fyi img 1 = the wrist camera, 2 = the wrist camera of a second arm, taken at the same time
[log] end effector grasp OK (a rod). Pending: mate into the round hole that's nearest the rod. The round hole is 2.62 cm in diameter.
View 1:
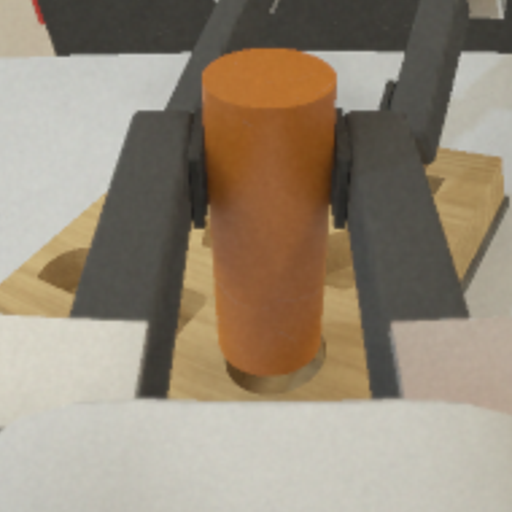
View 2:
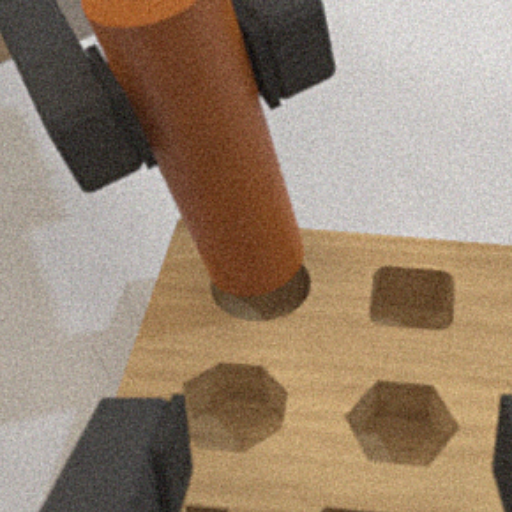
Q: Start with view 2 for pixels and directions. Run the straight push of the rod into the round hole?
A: Not yet. Swing the rod's rear end 11° to the right and 3° further from the camera, pivoting on its bottom. Move the rod 1 mm nearer to the camera. Then push it straight in.
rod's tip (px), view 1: (269,337)
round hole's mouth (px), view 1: (275,354)
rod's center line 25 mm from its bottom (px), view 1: (269,261)
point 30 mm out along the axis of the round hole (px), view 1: (250,269)
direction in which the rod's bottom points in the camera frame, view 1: [0.00, 0.86, 0.52]
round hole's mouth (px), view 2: (260,284)
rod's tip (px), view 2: (255,257)
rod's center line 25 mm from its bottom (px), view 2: (226,181)
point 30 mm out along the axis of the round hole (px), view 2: (250,189)
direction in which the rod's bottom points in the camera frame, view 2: [0.17, 0.49, 0.85]
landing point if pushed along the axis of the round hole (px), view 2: (258,280)
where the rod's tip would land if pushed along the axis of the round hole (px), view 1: (275,358)
